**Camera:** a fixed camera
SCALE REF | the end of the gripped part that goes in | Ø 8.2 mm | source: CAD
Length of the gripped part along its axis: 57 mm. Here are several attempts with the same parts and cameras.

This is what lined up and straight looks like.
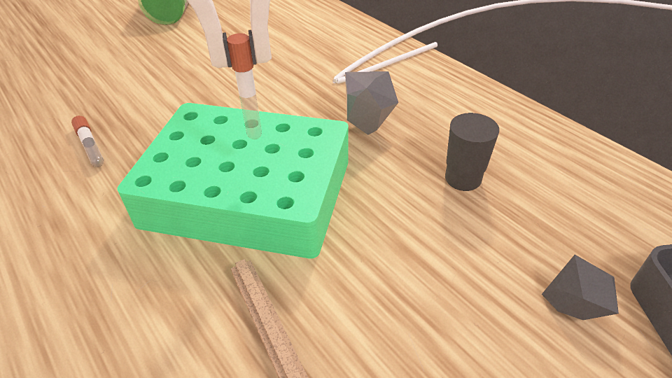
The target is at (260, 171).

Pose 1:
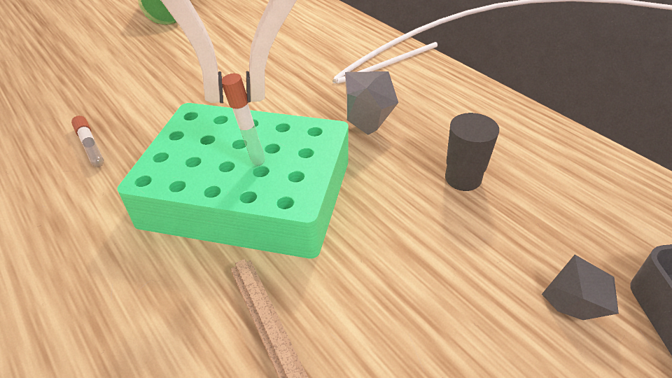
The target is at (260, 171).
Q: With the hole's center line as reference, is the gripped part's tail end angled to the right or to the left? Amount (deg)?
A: 6.8 degrees left
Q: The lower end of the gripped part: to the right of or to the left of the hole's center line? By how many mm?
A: 0.0 mm
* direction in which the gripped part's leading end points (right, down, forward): [0.14, 0.69, 0.71]

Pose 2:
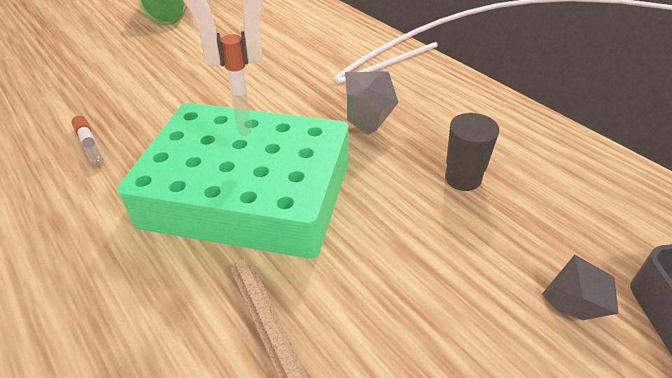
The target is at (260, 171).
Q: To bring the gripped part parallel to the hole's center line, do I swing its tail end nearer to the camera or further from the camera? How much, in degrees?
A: 0.0 degrees
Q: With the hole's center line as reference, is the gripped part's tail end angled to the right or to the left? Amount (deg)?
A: 1.9 degrees right
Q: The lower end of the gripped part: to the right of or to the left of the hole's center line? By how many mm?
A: 5.0 mm left
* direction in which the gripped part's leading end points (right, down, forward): [-0.01, 0.72, 0.70]

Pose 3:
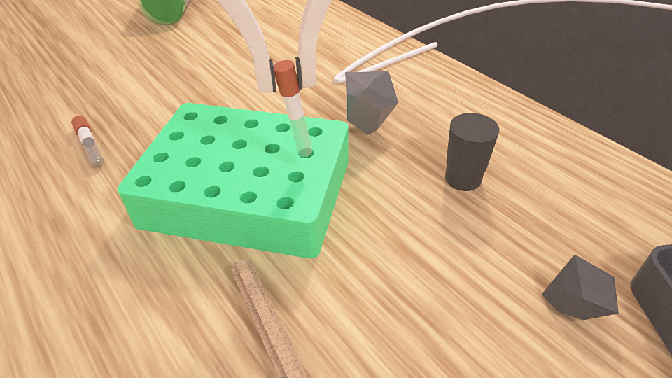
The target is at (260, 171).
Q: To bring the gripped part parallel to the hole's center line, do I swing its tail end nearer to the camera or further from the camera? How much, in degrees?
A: 0.4 degrees further
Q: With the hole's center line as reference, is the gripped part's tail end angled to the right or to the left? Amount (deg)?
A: 7.4 degrees left
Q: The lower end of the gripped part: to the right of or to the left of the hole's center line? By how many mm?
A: 26.2 mm right
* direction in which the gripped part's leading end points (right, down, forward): [0.15, 0.69, 0.71]
